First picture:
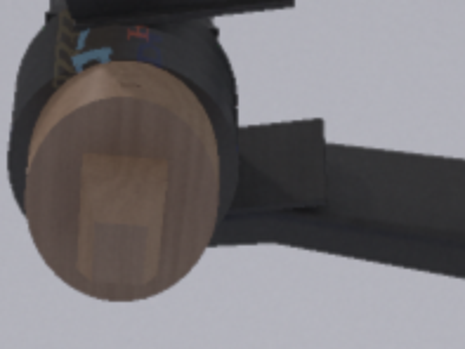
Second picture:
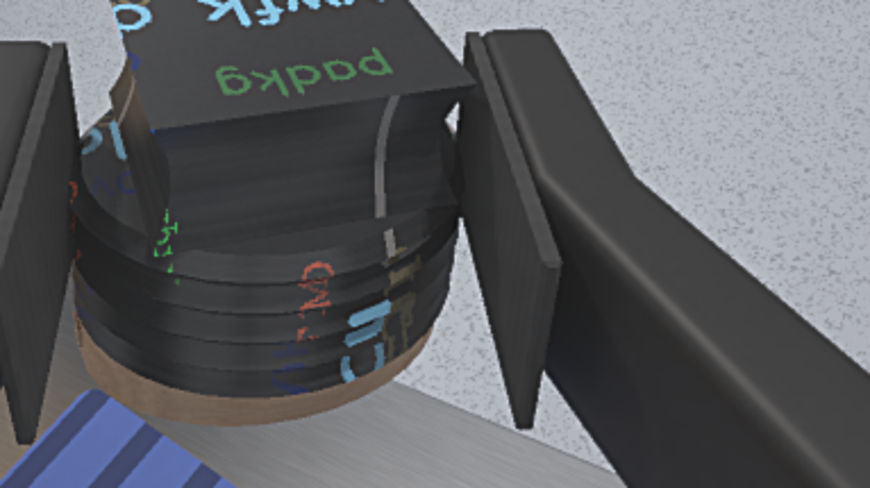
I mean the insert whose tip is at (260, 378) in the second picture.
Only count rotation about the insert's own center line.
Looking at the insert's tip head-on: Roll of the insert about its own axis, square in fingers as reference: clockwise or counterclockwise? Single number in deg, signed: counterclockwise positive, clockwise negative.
-15.5
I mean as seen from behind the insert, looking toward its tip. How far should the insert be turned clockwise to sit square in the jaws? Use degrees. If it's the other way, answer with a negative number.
+15.5
